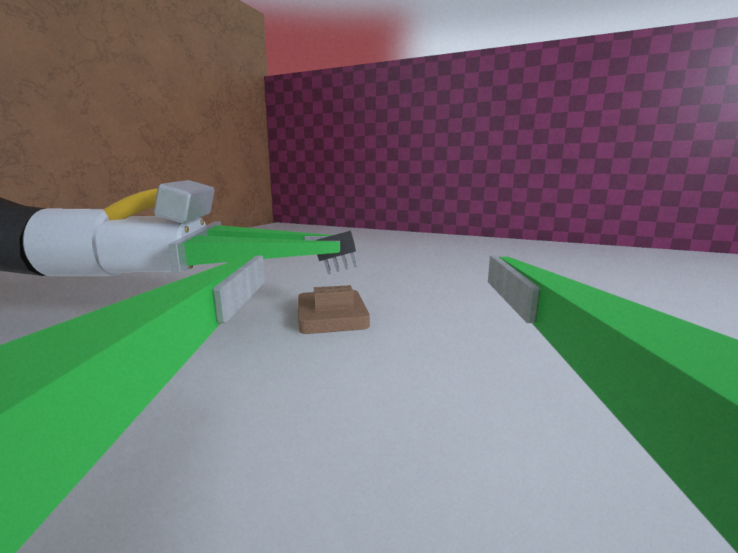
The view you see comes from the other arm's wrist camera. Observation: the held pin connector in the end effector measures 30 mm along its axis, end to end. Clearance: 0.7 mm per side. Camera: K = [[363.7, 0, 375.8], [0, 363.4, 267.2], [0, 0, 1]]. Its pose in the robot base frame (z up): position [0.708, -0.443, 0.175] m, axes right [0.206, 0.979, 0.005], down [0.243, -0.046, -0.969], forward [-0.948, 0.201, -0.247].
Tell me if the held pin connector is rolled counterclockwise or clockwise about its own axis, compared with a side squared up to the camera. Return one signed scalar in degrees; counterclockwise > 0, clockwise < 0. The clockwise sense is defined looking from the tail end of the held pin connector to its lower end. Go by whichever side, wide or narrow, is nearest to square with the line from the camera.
-5
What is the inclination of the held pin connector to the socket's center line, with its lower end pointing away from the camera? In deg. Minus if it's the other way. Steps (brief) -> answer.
If it were straight, the held pin connector would be seen about 76° from end-on
It's seen about 66° from end-on
Its tail end leans 76 - 66 = 10° toward the camera, so its lower end points away from the camera
So: +10
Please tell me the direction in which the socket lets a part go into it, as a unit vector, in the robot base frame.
[0.00, 0.00, -1.00]
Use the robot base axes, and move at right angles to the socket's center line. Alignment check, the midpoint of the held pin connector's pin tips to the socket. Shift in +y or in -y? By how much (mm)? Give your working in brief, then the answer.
Move right ≈ -8.5 mm, along [0.10, 1.00, 0.00]
Move away from the camera ≈ -2.2 mm, along [-1.00, 0.10, 0.00]
y: -8.5 × 1.0 + -2.2 × 0.1 = -8.7 mm
So: -y, 8.7 mm
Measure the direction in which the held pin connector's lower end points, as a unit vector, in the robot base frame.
[-0.14, 0.27, -0.95]
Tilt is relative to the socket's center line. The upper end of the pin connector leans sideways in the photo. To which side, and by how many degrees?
Left, 15°
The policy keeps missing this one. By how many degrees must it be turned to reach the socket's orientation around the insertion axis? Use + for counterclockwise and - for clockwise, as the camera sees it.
6°
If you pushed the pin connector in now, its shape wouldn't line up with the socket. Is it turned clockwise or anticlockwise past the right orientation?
It's turned clockwise past it.
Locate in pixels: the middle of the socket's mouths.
[333, 289]
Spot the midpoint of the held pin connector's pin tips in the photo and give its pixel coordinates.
[342, 268]
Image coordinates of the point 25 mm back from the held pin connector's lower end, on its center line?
[334, 243]
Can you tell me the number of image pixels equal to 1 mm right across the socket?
1.1
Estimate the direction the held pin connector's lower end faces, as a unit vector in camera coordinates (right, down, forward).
[0.23, 0.88, 0.42]
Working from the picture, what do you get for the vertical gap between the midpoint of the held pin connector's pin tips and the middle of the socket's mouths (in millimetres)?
18.7 mm
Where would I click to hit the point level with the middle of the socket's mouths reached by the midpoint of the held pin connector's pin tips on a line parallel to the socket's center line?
[342, 288]
